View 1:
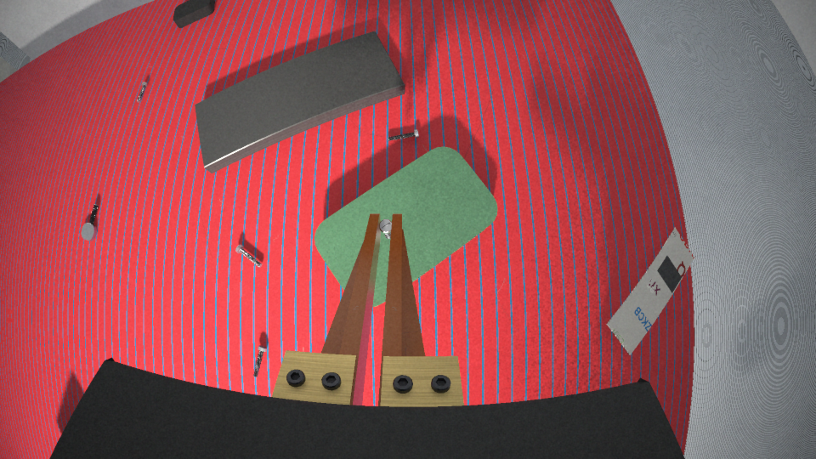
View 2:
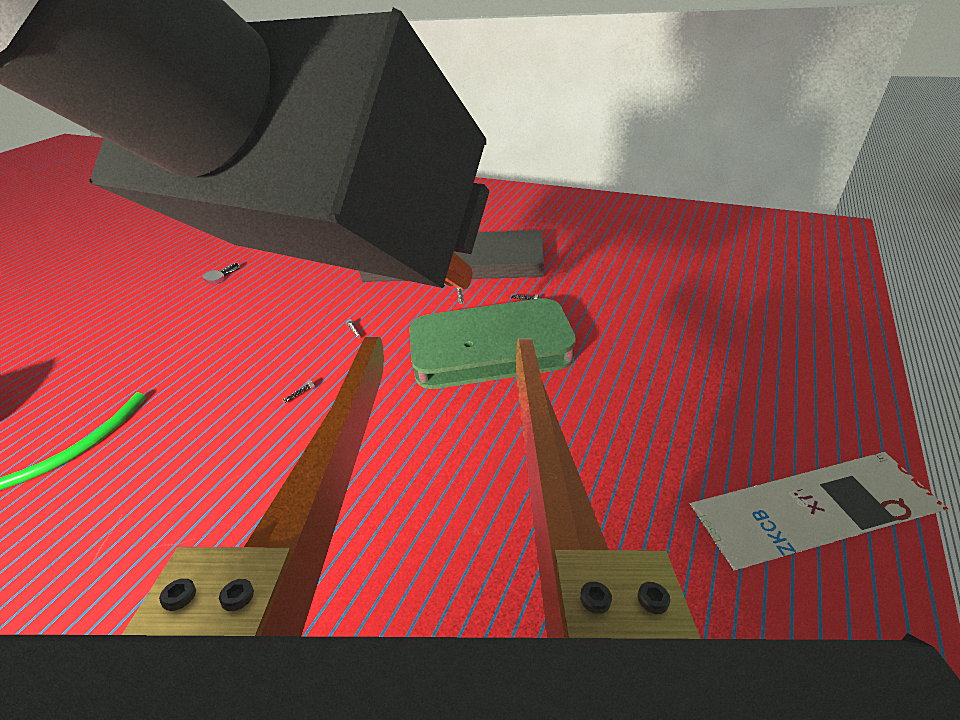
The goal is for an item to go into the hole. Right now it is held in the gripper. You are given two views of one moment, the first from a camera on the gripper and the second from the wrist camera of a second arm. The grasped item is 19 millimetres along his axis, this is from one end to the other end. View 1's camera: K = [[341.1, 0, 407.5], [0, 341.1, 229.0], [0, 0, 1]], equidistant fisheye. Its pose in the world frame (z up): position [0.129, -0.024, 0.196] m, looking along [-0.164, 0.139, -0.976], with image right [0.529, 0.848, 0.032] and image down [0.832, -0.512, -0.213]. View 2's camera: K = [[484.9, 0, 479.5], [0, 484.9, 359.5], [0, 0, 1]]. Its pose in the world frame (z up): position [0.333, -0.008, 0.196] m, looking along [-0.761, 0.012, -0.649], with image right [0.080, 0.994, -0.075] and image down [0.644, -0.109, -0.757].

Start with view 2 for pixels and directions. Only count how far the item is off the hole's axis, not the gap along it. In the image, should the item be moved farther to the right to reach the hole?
Yes
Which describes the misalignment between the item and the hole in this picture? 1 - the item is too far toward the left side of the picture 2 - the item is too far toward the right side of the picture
1
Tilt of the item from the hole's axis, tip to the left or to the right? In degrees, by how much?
1° right
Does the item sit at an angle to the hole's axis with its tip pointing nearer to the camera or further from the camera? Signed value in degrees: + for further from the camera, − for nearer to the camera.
-1
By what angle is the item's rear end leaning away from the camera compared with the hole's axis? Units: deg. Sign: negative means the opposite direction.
+1
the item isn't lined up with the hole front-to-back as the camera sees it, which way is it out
back, away from the camera
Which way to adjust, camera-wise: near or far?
Near.
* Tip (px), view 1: (388, 235)
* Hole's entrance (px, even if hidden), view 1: (396, 251)
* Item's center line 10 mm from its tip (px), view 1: (387, 230)
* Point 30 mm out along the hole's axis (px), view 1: (396, 241)
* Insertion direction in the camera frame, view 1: [-0.03, 0.21, 0.98]
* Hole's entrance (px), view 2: (468, 344)
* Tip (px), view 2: (461, 302)
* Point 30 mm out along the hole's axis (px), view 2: (463, 302)
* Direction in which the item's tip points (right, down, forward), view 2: [0.09, 0.77, 0.63]
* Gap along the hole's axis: 26.7 mm
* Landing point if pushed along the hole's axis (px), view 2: (465, 339)
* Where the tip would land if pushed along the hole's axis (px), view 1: (389, 245)
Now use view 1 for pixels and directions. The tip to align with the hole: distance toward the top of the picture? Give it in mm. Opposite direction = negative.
-3.2
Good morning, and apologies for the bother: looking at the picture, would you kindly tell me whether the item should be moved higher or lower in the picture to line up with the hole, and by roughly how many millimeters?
Lower, by 3.2 mm
